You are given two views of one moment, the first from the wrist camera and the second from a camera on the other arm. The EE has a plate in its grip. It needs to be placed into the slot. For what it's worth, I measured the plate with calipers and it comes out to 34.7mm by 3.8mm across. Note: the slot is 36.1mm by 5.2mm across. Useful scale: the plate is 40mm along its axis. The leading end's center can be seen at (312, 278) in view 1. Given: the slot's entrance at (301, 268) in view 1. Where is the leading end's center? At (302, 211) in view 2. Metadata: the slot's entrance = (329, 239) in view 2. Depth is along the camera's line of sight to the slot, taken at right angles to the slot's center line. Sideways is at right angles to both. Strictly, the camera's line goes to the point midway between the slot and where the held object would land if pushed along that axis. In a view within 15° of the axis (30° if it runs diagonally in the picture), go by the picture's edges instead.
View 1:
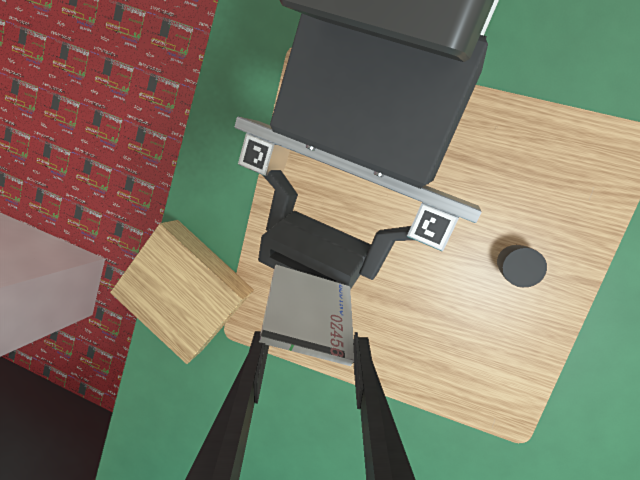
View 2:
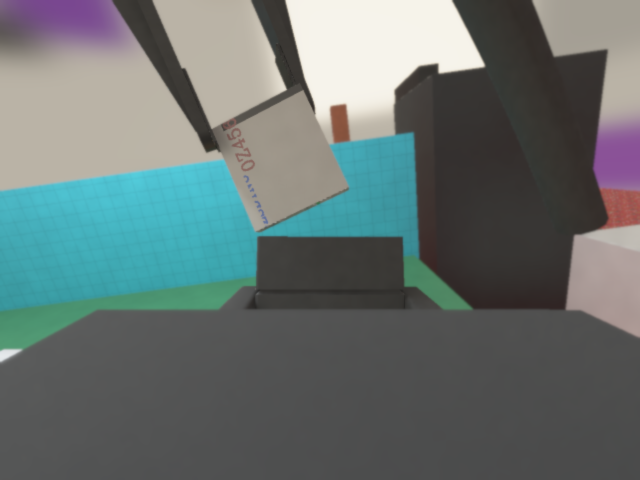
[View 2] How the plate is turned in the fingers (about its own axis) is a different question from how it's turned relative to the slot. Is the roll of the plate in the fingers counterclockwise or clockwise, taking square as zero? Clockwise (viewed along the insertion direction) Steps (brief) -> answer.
Across its leading end, its midline runs from (257, 232) to (349, 188)
Square in the fingers, that would run from (254, 230) to (347, 192)
So it's rolled about 17° clockwise
Final answer: clockwise

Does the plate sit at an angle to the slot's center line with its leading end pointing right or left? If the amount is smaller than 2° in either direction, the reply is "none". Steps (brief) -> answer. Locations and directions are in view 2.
Leading end at (302, 211)
30 mm back along its center line: (267, 133)
If it were straight, that would be at (303, 127)
The difference has a component of 35.5 px left
At about 2.86 px/mm, that's 35.5 / 2.86 = 12.4 mm
Its back end leans asin(12.4 / 30) = 24° that way, so its leading end points right
Final answer: right

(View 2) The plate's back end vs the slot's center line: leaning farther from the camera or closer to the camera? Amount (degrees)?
0°

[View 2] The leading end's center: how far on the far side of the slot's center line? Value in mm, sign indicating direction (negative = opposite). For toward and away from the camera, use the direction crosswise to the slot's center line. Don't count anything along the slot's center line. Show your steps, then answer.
View 2: leading end at (302, 211), slot at (329, 239)
View 1: leading end at (312, 278), slot at (301, 268)
Let g be the gap along the axis, d the offset away from view 2's camera, and s the offset to the right in view 2
s ≈ -9.4 mm
In view 2 it looks 9.6 mm out along the axis: 0.99 g - 0.12 d - 0.01 s = 9.6
In view 1 it looks 0.0 mm out along the axis: 0.68 g + 0.67 d + 0.3 s = 0.0
Solving: g = 9.0 mm, d = -4.9 mm
Final answer: -4.9

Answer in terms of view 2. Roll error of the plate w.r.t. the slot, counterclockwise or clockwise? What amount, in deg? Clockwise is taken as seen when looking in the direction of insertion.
8° clockwise

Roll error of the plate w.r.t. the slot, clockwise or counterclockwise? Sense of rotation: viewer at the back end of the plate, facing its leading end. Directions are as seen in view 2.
clockwise
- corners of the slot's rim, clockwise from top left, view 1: (270, 248), (336, 280), (334, 288), (269, 256)
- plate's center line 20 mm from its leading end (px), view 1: (310, 310)
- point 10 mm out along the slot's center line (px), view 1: (291, 279)
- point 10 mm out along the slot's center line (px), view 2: (329, 211)
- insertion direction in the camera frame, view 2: [0.00, 0.99, -0.11]
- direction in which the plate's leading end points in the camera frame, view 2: [0.41, 0.91, -0.09]
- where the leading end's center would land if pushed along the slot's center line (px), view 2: (302, 237)
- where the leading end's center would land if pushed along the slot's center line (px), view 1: (321, 268)
